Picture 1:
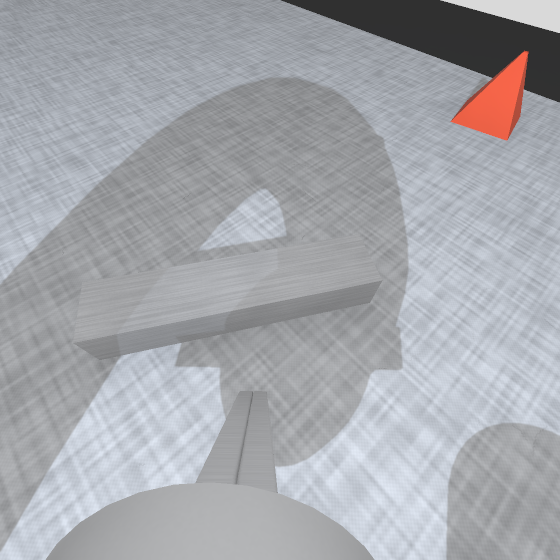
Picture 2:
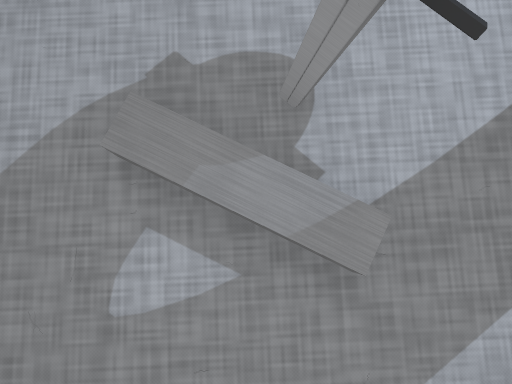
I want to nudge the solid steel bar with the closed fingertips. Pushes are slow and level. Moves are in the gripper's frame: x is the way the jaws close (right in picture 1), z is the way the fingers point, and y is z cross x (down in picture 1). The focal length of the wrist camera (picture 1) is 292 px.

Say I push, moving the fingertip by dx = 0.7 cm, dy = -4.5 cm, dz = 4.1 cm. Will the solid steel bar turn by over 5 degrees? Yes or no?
Yes
